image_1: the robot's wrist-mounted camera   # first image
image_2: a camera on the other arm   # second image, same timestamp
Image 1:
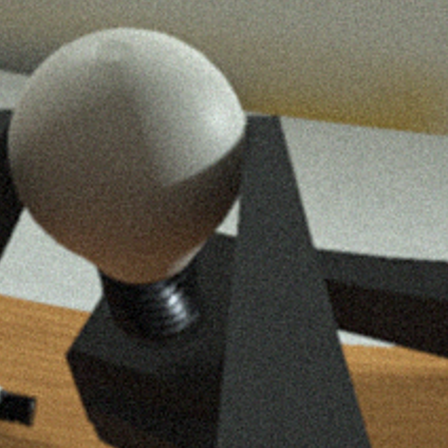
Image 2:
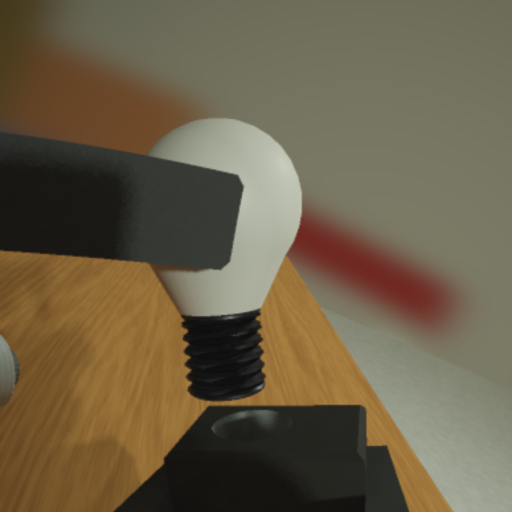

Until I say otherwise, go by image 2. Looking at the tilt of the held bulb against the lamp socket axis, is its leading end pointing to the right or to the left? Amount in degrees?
0°
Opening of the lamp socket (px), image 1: (162, 312)
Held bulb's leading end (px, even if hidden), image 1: (153, 305)
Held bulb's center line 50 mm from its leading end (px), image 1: (118, 80)
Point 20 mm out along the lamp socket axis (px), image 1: (151, 244)
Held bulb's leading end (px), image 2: (227, 389)
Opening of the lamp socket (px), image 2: (252, 424)
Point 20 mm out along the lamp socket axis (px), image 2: (244, 333)
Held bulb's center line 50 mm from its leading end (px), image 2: (213, 144)
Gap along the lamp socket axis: 8 mm
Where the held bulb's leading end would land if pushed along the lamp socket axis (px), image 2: (231, 426)
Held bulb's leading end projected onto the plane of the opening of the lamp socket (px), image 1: (158, 332)

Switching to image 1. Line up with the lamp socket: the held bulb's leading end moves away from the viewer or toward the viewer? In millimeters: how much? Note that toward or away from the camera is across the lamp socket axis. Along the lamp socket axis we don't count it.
Away, 4 mm

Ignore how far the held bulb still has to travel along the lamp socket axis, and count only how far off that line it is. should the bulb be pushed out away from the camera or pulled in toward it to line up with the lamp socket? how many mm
pushed out away from the camera, 4 mm
